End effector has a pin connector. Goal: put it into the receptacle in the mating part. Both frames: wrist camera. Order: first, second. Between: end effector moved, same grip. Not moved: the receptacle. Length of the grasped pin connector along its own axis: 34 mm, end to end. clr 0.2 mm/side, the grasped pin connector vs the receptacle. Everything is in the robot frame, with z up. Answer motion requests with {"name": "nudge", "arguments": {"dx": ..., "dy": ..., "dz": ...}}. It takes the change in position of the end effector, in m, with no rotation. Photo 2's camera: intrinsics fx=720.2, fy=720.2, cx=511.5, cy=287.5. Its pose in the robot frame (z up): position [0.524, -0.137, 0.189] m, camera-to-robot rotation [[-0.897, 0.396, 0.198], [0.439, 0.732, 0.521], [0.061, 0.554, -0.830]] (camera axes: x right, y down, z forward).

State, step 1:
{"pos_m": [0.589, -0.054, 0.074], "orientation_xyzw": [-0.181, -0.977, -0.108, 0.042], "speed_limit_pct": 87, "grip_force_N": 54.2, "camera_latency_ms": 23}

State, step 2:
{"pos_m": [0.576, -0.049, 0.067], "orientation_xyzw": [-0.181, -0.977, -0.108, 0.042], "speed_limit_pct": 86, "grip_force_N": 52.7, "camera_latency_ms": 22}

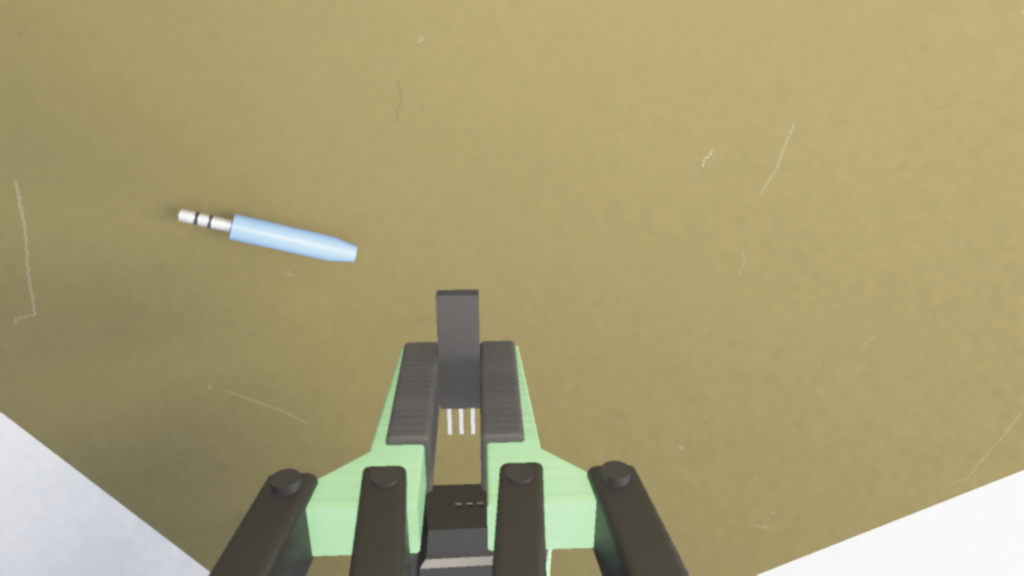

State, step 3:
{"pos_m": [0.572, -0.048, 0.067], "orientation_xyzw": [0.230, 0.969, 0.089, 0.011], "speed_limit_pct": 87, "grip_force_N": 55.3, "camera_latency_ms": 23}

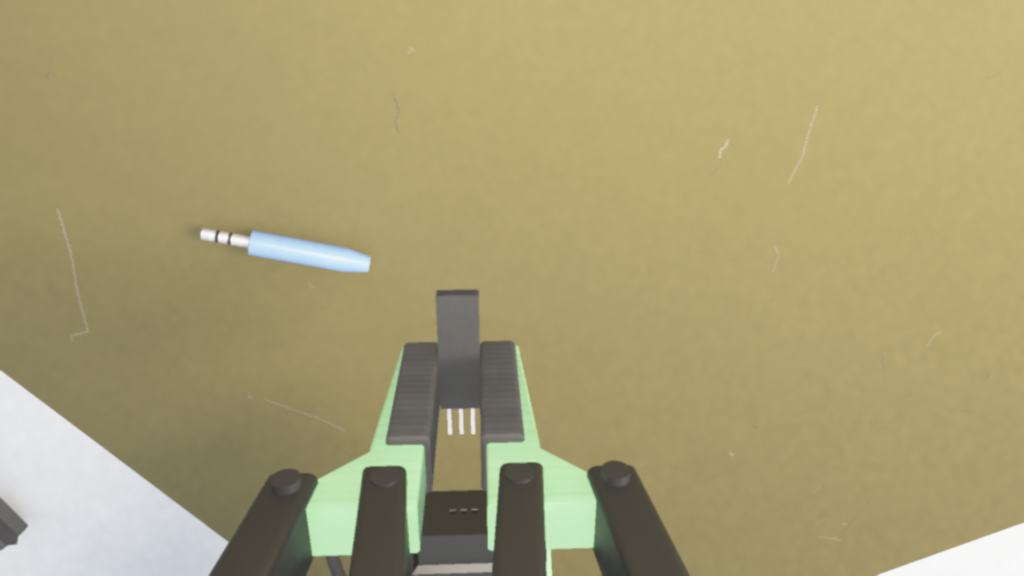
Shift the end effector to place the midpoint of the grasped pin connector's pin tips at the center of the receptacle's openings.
{"name": "nudge", "arguments": {"dx": 0.010, "dy": 0.019, "dz": 0.004}}

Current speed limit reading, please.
87%

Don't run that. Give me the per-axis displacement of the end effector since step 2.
[-0.004, 0.001, 0.000]
